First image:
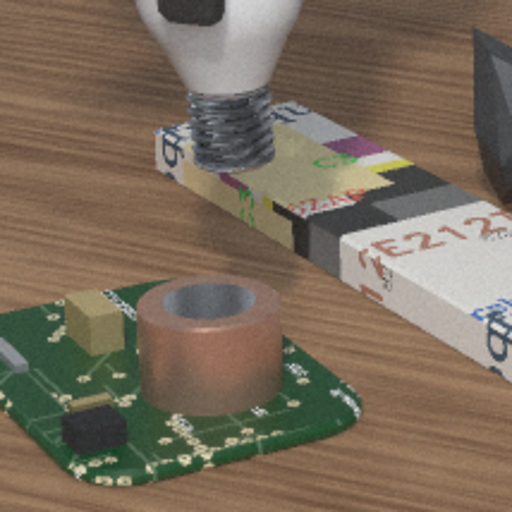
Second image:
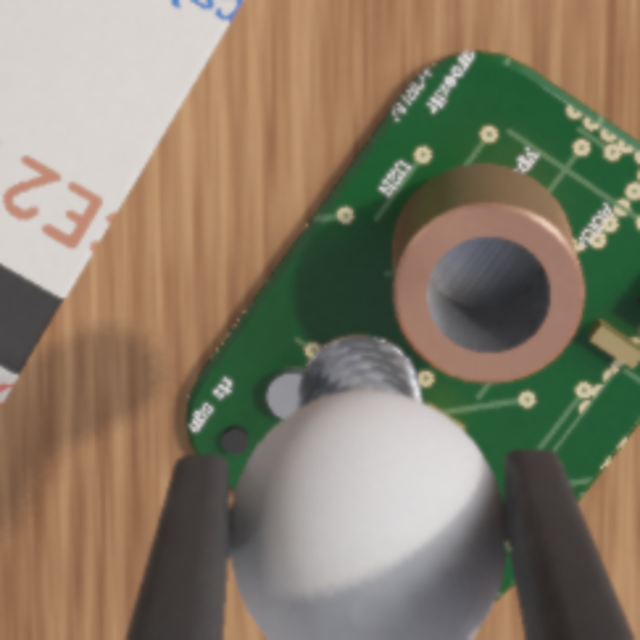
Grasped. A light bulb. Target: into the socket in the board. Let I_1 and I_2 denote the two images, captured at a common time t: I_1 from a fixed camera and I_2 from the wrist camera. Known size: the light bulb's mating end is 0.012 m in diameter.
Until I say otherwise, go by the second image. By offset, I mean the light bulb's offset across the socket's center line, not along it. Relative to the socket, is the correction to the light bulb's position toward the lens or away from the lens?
Toward the lens
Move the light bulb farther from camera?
No
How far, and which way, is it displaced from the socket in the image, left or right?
13.6 mm left
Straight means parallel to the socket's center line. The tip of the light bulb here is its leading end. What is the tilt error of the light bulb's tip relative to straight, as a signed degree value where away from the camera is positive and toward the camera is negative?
-2°
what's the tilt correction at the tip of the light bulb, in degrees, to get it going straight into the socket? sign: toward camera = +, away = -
-2°
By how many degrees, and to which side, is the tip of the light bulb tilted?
2° to the left
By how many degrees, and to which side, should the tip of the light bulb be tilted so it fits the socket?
2° to the right
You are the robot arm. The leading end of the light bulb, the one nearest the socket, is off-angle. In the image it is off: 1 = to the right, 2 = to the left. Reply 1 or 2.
2
